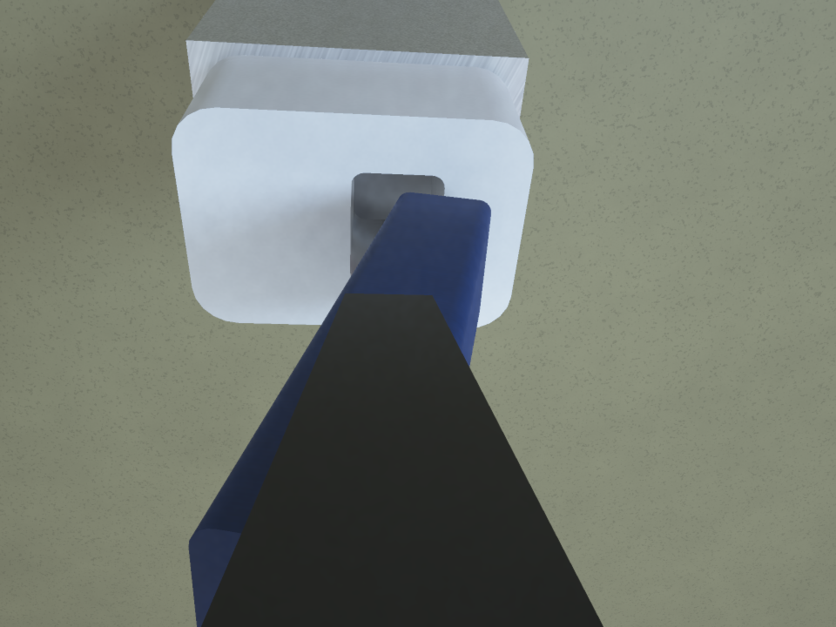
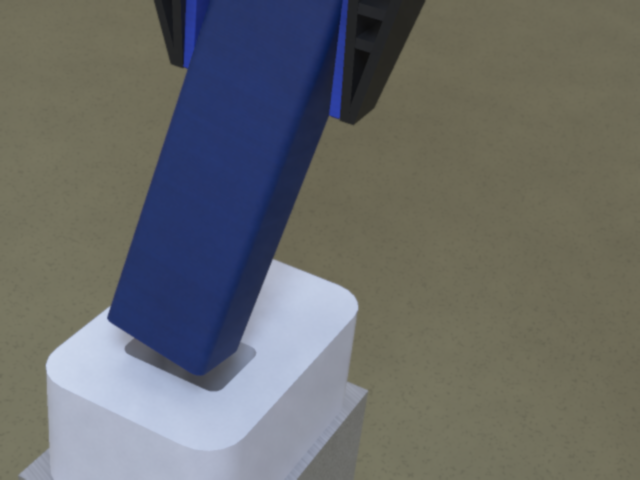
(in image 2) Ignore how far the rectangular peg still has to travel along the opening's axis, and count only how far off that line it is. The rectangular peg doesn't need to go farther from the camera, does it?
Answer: Yes, it does.
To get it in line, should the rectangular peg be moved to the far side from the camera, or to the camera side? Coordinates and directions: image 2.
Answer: To the far side from the camera, 7.2 mm.
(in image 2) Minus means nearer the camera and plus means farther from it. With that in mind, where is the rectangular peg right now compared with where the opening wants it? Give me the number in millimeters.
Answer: -7.2 mm
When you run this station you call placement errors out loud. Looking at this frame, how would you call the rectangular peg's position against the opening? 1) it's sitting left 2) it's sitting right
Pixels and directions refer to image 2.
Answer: 1
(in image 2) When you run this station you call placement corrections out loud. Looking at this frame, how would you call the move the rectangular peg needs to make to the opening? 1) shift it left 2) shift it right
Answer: 2
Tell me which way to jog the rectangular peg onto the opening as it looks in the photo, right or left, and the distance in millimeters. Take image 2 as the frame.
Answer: Right, 4.0 millimeters
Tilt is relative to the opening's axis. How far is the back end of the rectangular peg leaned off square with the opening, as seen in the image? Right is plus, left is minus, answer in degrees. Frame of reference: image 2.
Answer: 15°
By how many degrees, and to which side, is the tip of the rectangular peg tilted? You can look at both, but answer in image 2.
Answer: 15° to the left
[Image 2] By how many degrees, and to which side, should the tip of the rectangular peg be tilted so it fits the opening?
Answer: 15° to the right
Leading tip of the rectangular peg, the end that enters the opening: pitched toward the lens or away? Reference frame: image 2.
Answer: Toward the lens
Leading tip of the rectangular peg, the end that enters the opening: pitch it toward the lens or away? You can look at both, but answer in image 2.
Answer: Away
